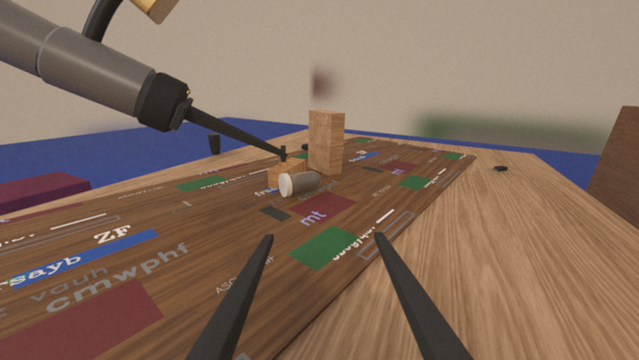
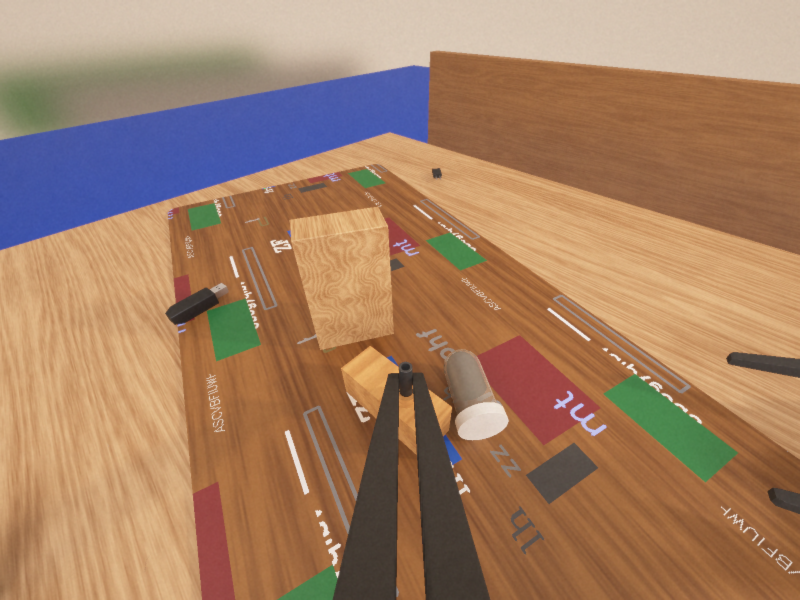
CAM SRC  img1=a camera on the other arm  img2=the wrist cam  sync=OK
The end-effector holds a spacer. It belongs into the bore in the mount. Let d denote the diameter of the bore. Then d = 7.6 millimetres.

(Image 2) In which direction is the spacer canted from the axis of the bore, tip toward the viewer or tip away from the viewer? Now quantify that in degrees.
0°
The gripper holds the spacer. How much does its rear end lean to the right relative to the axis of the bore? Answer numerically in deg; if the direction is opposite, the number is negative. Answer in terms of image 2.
0
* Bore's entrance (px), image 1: [283, 161]
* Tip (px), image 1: [283, 161]
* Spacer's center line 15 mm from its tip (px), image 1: [283, 150]
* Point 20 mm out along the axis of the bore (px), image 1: [283, 146]
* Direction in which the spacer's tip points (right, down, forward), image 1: [-0.04, 0.94, 0.34]
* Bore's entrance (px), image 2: [406, 390]
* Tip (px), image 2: [406, 390]
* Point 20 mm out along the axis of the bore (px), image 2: [405, 368]
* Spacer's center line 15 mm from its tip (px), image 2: [405, 373]
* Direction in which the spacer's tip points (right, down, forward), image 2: [0.03, 0.75, 0.66]
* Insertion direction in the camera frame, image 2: [0.03, 0.75, 0.66]
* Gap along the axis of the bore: 0.0002 m
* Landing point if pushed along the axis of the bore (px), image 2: [406, 391]
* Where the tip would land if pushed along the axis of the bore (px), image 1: [283, 161]
